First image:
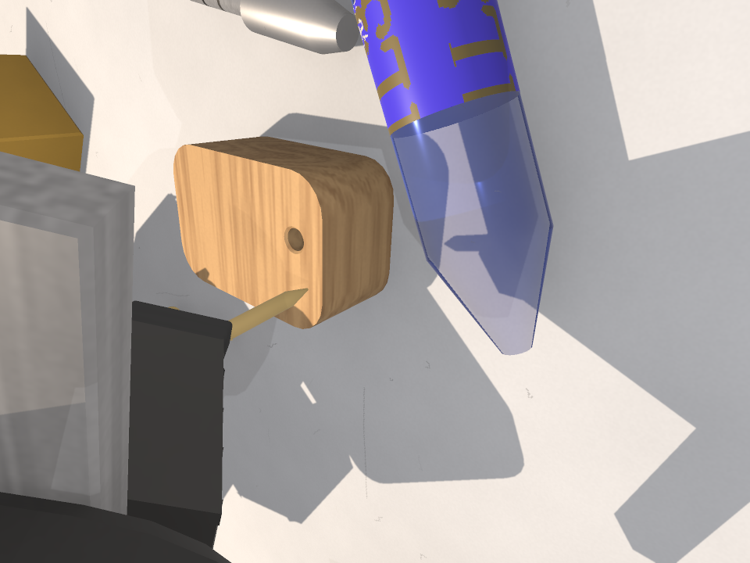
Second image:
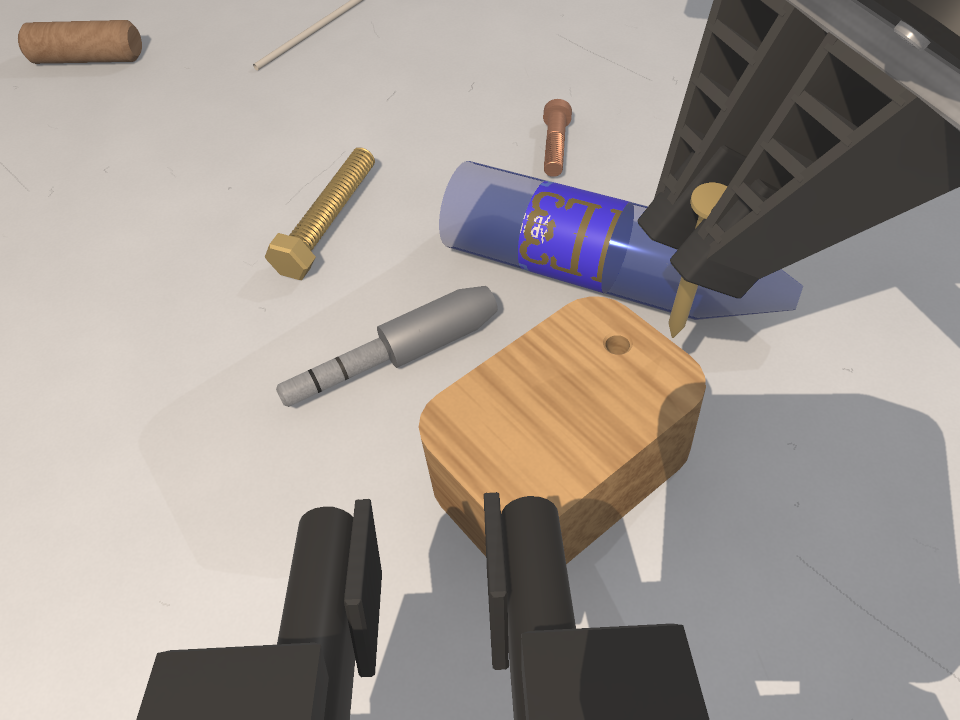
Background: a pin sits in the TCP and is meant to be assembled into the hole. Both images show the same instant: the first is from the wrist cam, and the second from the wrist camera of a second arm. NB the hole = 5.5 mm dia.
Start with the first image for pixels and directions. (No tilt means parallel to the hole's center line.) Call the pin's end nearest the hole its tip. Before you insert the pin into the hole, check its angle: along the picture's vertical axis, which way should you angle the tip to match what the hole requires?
Down

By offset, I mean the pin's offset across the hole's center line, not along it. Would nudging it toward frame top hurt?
No

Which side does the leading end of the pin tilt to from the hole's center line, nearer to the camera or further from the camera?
Nearer

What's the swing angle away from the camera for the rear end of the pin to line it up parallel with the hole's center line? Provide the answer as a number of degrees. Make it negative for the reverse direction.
-5

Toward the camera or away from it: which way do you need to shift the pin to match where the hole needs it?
Away

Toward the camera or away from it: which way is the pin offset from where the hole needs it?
Toward
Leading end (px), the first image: [307, 289]
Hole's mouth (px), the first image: [293, 240]
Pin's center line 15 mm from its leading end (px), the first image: [252, 317]
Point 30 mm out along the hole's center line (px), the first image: [174, 278]
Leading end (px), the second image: [672, 337]
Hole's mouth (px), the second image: [617, 343]
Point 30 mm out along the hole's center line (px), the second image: [626, 247]
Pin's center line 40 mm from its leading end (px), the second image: [709, 215]
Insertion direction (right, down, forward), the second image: [0.07, 0.61, 0.79]
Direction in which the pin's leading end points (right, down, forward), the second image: [0.03, 0.52, 0.85]
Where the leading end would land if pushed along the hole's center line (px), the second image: [671, 346]
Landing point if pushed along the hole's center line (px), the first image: [318, 284]
